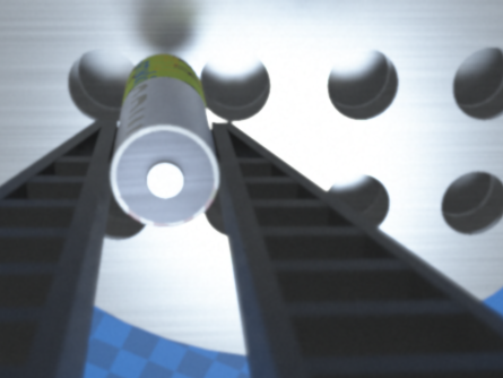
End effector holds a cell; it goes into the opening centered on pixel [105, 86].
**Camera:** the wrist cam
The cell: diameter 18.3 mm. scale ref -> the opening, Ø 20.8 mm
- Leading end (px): x=164, y=92
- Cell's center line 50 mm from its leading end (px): x=165, y=152
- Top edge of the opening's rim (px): x=101, y=48
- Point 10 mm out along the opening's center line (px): x=99, y=94
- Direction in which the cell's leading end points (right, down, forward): [-0.13, -0.43, 0.90]
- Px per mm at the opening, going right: 3.6
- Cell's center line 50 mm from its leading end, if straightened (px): x=142, y=152
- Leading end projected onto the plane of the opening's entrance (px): x=173, y=67
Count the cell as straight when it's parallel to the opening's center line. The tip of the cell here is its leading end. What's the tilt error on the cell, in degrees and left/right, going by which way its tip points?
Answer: 4.7° left
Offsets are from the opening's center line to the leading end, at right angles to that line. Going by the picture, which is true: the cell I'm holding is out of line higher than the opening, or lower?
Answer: higher
